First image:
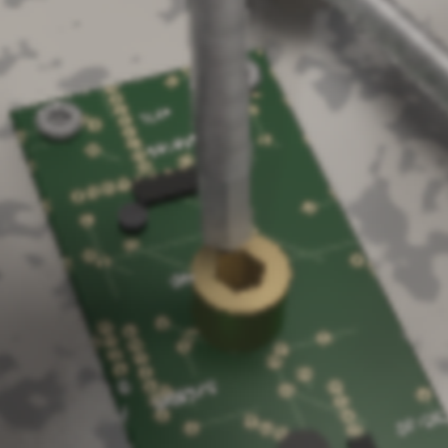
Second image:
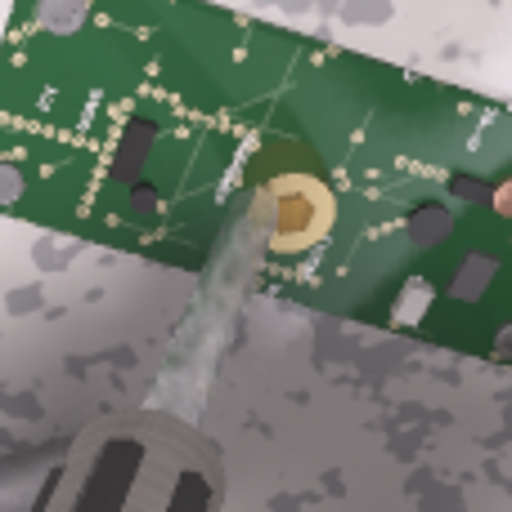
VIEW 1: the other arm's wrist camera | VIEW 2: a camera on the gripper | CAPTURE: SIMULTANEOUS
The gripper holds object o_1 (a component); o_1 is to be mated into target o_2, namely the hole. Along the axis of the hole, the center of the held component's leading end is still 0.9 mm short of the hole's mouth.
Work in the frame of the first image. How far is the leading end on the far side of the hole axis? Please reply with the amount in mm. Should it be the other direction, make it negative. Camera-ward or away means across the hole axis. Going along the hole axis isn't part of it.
4
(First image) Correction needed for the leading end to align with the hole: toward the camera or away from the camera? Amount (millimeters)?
toward, 4 mm
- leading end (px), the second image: (257, 207)
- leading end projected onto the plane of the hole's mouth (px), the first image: (225, 241)
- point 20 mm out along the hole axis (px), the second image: (306, 304)
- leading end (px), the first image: (226, 236)
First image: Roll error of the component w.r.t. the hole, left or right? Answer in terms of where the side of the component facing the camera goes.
right
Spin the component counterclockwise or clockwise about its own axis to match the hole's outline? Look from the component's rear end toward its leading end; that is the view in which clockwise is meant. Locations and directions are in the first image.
clockwise
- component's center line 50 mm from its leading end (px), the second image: (176, 404)
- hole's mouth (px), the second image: (290, 213)
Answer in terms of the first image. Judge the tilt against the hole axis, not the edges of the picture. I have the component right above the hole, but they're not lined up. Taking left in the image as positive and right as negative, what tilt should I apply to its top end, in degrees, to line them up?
-4°
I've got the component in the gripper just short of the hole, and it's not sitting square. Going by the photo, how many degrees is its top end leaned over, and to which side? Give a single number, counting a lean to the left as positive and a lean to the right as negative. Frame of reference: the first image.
4°
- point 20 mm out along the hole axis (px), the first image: (246, 159)
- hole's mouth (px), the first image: (240, 271)
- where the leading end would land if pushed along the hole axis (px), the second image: (256, 204)
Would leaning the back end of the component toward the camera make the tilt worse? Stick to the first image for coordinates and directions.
No
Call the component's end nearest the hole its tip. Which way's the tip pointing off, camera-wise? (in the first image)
Toward the camera.
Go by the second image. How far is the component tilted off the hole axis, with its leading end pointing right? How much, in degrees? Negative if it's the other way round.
12
